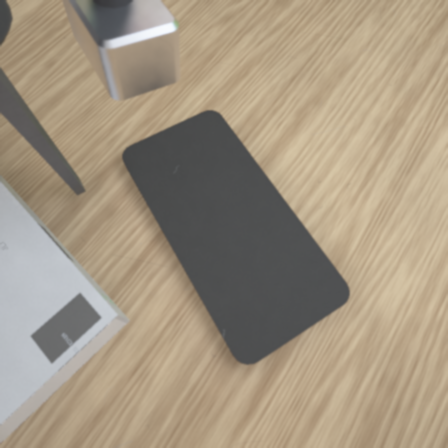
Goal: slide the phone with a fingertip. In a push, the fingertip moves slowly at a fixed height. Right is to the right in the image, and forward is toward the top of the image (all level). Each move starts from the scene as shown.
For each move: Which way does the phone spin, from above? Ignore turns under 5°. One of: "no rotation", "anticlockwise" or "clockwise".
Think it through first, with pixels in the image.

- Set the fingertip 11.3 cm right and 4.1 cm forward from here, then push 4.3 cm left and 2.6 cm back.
Center of mass: (226, 220)
Path: (263, 132) to (195, 166)
Looking along the push, its line passes 4.1 cm right of the center of mass.
Pushing on the right turns it counterclockwise.
Answer: anticlockwise

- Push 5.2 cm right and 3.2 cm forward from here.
Center of mass: (226, 220)
Path: (79, 188) to (170, 144)
Looking along the push, its line passes 6.3 cm left of the center of mass.
Pushing on the left turns it clockwise.
Answer: clockwise
